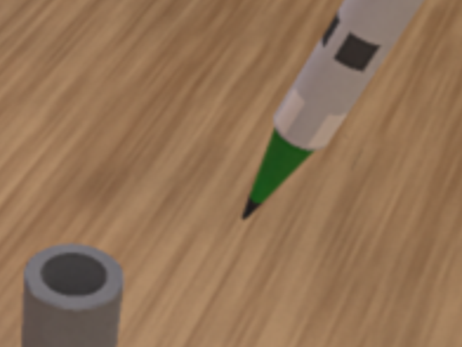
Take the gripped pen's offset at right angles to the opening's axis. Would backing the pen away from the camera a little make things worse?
Yes

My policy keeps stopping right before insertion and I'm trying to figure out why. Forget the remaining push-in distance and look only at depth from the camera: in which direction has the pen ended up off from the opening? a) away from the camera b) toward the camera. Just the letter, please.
a

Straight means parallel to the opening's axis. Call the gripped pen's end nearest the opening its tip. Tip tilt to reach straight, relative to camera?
4° toward the camera.

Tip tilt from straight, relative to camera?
4° away from the camera.

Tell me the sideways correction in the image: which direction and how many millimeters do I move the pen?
Left, 29 mm

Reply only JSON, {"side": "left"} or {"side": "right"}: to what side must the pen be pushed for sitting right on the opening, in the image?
{"side": "left"}

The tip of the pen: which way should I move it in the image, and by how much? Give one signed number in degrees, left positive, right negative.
-17°

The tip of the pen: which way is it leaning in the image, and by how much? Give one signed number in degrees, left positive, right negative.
17°
